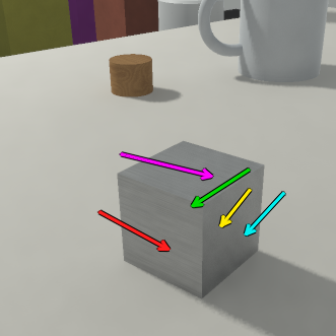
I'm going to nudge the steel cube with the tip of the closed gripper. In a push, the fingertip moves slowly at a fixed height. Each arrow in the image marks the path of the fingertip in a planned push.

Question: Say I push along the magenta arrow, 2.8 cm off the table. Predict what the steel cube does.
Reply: It slides, and turns clockwise by about 30° (seen from above).
